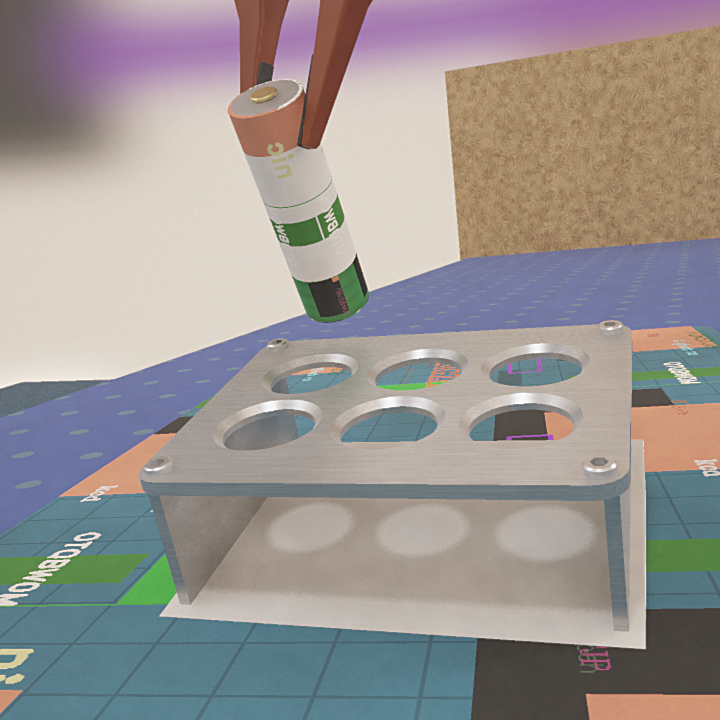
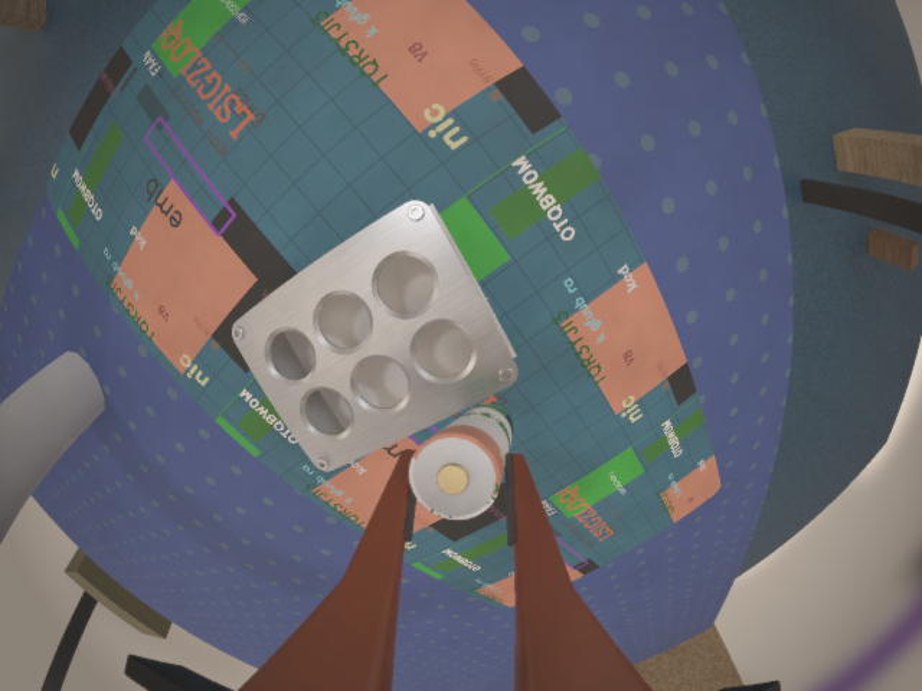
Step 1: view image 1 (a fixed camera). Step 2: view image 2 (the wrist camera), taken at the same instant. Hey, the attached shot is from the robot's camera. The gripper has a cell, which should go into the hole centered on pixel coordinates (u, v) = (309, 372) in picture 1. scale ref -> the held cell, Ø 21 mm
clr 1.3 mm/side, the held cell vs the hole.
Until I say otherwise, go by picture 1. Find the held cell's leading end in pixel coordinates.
(337, 302)
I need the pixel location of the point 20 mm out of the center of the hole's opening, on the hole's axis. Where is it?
(296, 306)
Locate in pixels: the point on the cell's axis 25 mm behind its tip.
(314, 237)
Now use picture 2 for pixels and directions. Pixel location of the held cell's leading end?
(488, 428)
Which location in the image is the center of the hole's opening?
(443, 352)
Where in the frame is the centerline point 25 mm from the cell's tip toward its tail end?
(480, 440)
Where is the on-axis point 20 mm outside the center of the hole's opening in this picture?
(439, 366)
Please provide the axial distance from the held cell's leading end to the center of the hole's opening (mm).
9
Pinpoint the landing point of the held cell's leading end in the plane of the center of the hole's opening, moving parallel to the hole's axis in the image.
(487, 419)
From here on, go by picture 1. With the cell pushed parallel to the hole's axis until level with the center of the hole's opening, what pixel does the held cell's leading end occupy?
(342, 328)
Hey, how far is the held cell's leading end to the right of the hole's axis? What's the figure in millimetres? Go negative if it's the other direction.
12
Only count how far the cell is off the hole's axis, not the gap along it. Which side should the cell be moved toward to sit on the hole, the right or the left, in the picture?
left
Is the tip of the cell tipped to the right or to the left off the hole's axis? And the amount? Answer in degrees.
8° right
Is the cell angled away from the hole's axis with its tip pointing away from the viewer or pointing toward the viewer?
Away
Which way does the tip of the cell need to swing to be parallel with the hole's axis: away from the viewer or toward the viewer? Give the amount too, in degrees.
18° toward
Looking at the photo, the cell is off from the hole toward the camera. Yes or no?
No
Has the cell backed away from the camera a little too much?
Yes
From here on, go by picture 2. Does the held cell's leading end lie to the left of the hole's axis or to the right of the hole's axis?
Right
